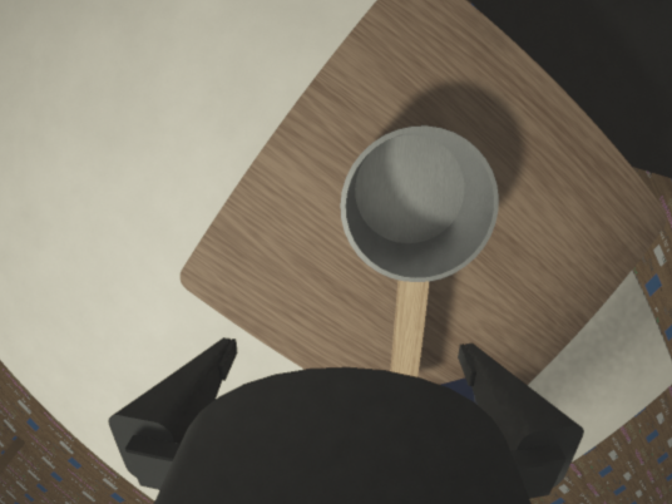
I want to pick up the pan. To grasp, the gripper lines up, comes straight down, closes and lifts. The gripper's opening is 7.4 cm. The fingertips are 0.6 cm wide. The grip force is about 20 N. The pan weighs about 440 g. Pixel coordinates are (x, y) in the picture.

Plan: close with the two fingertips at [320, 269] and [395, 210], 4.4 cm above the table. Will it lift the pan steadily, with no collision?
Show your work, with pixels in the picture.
Way in: clear.
The fingers overlap it by 1.9 cm from their tips.
Width at the pads: 0.4 cm
Once gripped, the pads press on it about 5° from head-on.
Weight: about 440 g
Center of mass: [413, 210], 4.8 cm horizontally from the middle of where it's gripped
The pads can hold that.
Answer: Yes
